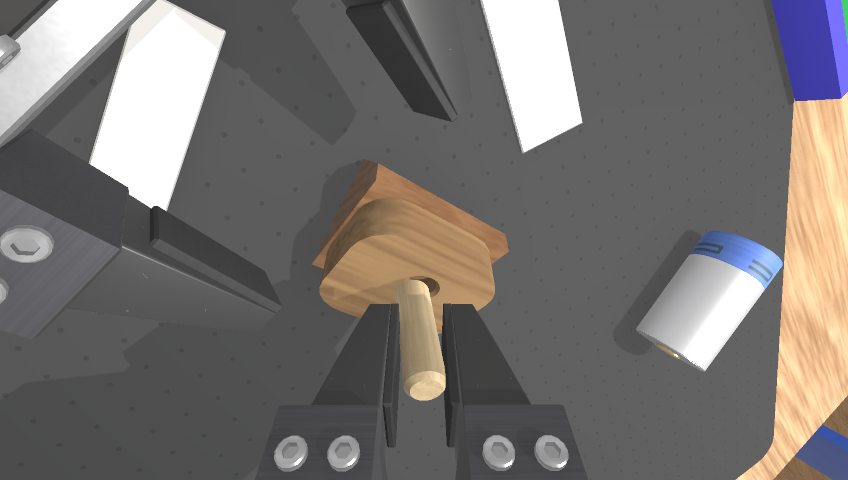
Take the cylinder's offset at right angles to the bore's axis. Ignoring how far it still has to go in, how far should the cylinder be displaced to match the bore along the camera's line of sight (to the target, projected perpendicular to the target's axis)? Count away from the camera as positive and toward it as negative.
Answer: +1 mm
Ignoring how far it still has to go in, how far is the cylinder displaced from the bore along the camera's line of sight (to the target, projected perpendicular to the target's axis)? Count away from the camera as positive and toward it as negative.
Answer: -1 mm
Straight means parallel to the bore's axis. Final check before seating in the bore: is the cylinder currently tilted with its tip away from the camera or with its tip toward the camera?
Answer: It is tilted with its tip 14° away from the camera.
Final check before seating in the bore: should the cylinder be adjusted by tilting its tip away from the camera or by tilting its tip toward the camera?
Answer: It should be adjusted by tilting its tip 14° toward the camera.
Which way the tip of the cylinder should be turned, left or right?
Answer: It should be turned to the right.
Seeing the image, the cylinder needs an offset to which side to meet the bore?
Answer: The right
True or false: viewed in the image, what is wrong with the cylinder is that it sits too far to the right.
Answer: False
